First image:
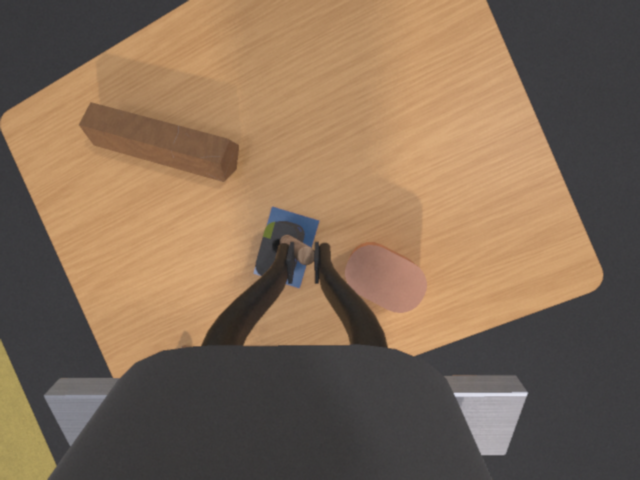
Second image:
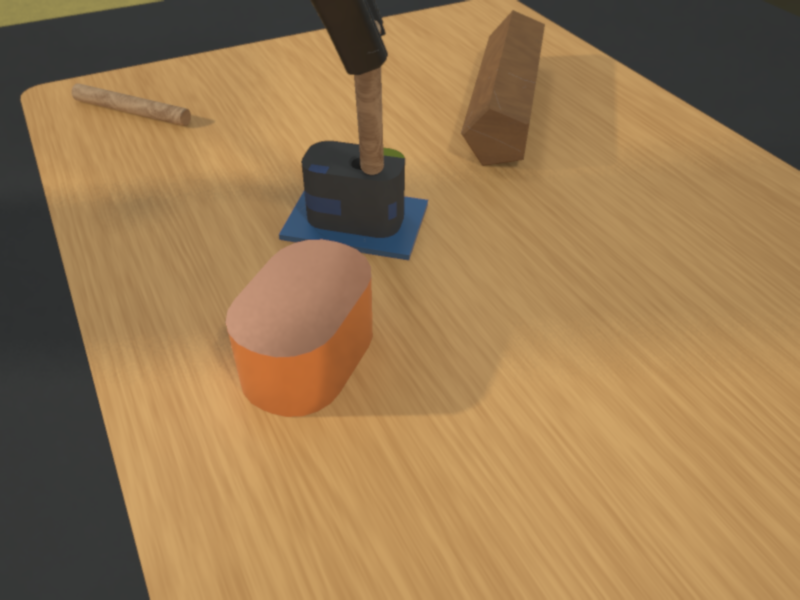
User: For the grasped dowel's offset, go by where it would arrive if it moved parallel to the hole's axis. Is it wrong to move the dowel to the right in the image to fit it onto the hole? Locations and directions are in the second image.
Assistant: Yes

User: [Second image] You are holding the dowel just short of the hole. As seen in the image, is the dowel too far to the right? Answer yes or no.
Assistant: Yes

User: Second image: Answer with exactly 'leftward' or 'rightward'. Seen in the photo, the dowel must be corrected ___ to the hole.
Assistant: leftward

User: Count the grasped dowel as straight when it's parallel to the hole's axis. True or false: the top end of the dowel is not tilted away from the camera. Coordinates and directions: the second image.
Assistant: True

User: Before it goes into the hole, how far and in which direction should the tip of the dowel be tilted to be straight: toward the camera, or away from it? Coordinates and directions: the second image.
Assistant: 21° toward the camera

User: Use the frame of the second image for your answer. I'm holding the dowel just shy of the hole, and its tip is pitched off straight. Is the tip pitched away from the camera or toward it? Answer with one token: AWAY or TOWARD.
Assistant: AWAY

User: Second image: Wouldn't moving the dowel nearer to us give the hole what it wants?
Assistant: No
